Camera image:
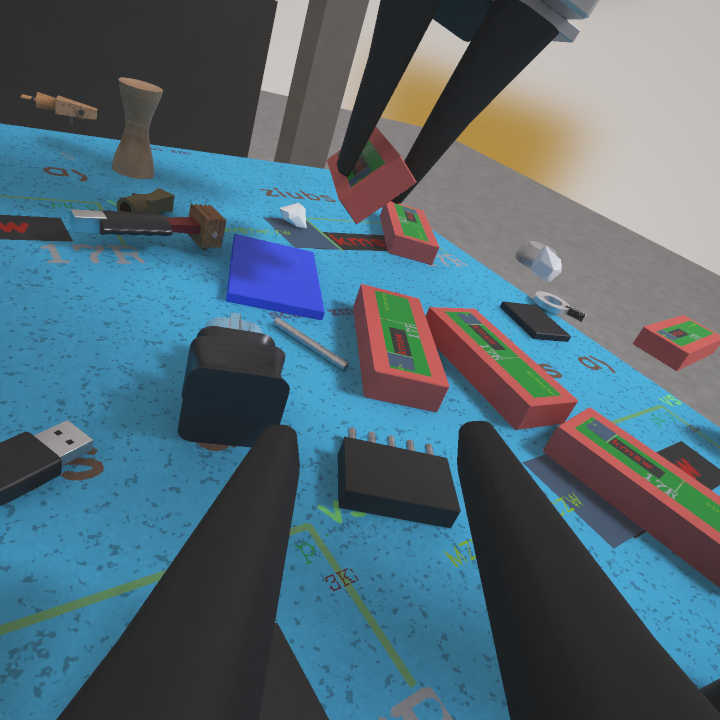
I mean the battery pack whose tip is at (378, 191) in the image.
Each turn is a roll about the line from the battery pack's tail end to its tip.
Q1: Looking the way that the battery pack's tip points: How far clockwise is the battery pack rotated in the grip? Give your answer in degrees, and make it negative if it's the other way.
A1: -27.0
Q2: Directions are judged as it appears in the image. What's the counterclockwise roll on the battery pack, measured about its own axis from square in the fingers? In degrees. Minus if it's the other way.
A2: -27.0
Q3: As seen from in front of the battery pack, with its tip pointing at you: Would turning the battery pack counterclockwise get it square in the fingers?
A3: Yes
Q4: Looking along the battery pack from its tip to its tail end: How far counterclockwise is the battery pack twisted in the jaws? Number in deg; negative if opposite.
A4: -27.0
